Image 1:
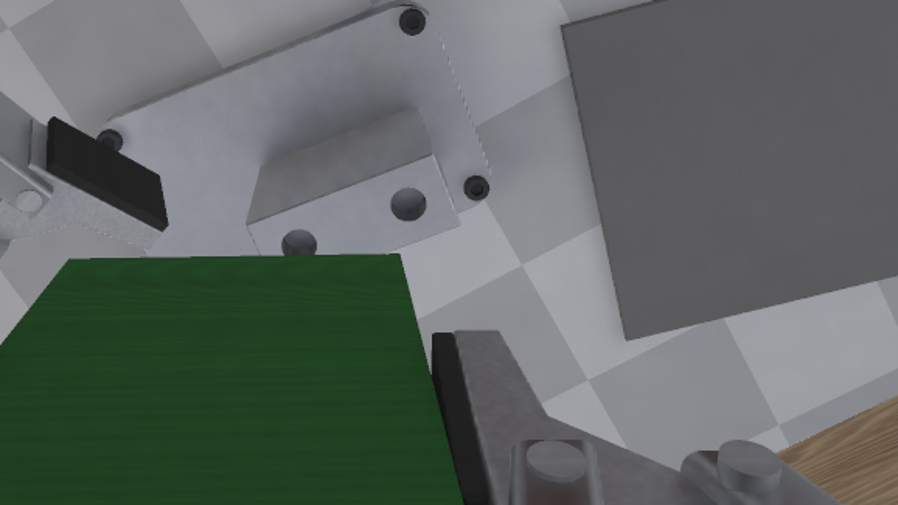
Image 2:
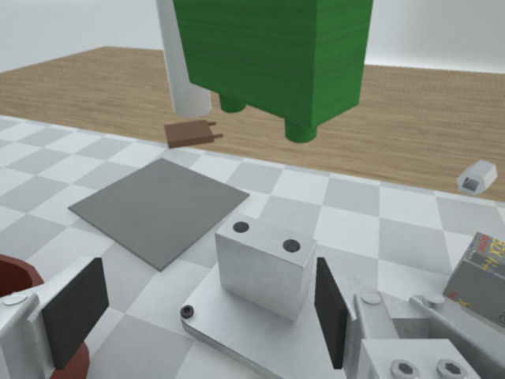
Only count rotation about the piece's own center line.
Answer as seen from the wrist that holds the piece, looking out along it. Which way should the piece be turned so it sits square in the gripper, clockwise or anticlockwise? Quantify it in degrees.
0 deg
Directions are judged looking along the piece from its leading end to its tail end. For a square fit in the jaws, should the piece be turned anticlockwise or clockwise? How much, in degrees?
0 deg
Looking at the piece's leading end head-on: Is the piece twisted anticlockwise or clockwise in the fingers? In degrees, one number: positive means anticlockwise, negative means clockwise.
0
